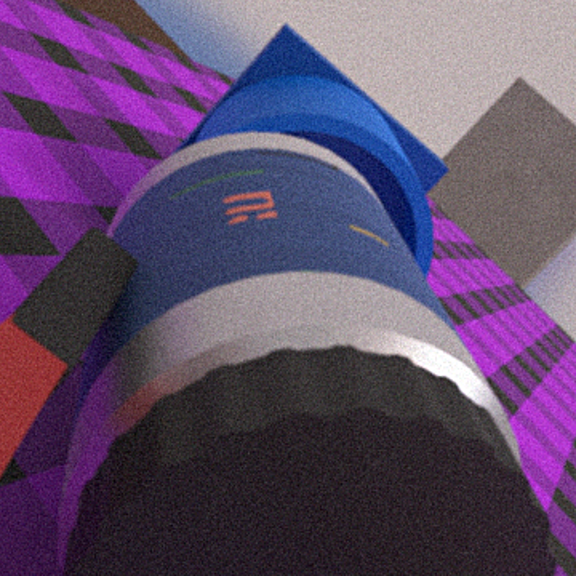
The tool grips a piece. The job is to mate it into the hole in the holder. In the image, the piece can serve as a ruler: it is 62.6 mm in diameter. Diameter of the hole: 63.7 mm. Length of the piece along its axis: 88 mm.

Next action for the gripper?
Swing the piece's rear end 8° to the left and 5° nearer to the camera, pivoting on its leading end. Move the piece 11.8 mm to the right and 10.8 mm further from the camera. Then slide it straight in.

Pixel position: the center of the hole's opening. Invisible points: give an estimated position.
(299, 245)

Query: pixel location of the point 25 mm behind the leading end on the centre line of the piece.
(262, 327)

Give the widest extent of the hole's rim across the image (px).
236

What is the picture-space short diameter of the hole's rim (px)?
220

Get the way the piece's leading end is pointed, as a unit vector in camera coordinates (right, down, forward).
[-0.18, -0.34, 0.93]

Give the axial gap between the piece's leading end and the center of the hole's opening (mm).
39.9

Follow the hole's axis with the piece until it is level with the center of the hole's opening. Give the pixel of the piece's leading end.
(256, 206)
